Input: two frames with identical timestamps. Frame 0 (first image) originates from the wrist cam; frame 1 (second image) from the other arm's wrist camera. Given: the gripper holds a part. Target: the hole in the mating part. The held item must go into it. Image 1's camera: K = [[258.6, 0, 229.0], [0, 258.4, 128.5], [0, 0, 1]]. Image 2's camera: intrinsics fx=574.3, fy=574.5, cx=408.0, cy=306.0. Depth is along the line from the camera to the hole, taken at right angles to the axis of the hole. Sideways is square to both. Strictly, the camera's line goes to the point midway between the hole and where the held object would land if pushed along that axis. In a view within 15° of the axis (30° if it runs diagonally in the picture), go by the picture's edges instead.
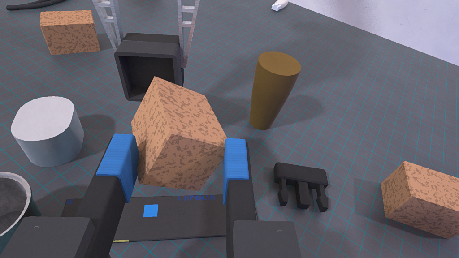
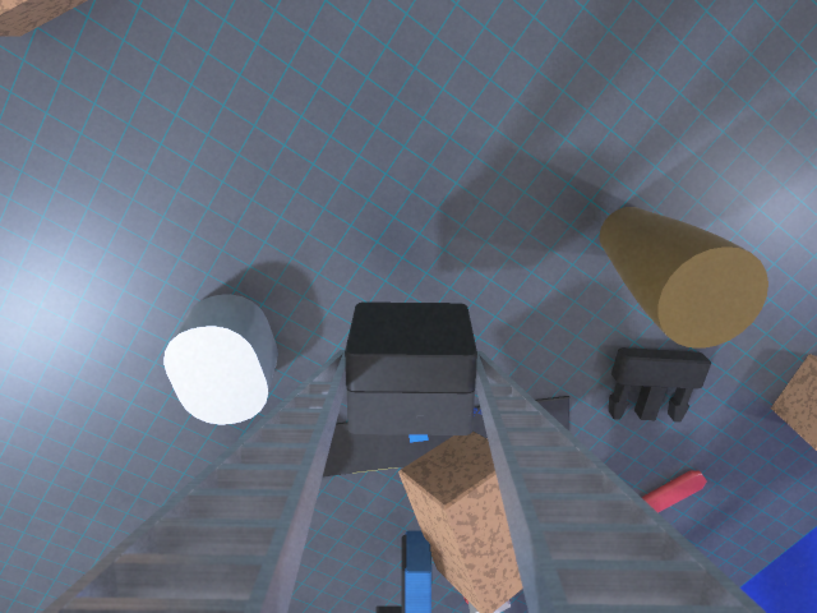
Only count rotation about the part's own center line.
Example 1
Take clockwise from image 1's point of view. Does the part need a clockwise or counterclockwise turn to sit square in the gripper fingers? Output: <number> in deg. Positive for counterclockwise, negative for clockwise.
30
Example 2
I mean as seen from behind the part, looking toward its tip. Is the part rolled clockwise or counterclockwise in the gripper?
Clockwise
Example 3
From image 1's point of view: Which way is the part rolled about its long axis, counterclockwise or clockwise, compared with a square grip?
Clockwise
